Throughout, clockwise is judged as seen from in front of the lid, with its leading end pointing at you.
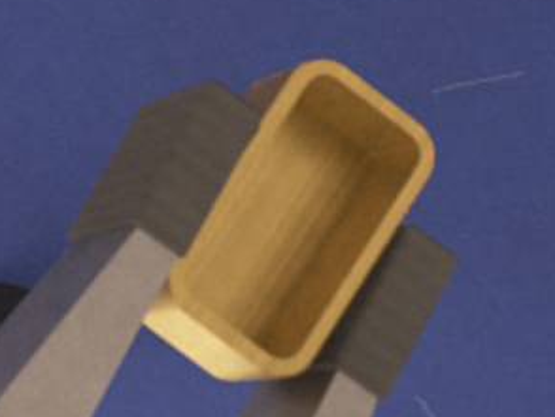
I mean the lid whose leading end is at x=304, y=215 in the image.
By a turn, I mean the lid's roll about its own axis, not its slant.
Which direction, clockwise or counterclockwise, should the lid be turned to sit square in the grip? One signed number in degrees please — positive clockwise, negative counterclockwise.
-3
